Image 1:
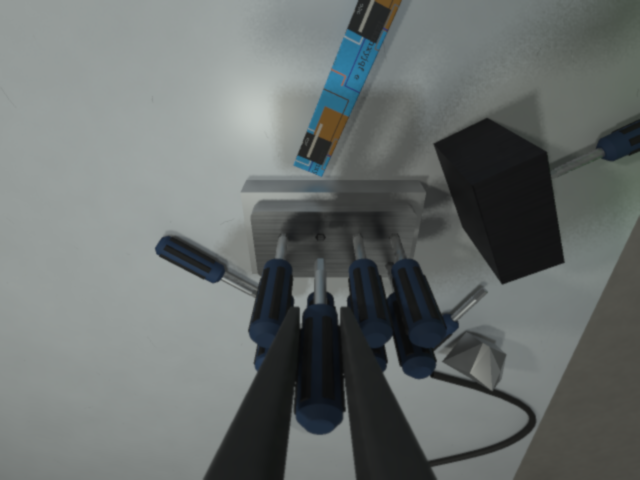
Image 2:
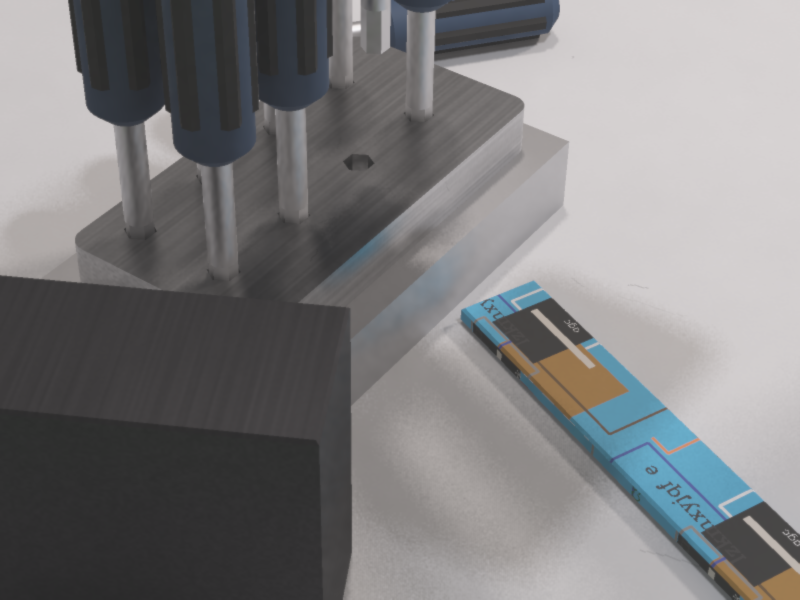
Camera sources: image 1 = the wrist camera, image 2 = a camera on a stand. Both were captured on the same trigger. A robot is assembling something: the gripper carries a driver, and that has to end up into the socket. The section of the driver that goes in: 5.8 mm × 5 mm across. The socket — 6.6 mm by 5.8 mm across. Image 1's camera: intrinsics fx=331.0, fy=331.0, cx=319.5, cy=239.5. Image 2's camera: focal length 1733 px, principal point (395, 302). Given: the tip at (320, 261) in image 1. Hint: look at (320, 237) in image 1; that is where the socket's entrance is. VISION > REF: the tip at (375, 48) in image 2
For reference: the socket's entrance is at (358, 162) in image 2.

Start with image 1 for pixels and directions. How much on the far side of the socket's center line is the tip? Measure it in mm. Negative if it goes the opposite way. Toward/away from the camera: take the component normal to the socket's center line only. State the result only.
-4.0

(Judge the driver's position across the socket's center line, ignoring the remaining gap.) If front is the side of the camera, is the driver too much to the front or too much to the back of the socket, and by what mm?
Too much to the front, 4.0 mm.

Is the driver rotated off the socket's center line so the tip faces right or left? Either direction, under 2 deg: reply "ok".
ok

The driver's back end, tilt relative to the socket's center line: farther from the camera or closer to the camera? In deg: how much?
closer, 0.1 deg
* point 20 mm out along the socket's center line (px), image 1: (320, 257)
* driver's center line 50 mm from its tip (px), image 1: (320, 340)
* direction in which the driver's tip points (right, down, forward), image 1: [0.00, -0.55, 0.84]
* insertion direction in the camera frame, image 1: [0.00, -0.55, 0.83]
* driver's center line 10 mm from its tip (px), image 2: (375, 3)
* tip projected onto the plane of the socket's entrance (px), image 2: (374, 168)
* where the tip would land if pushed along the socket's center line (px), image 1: (320, 231)
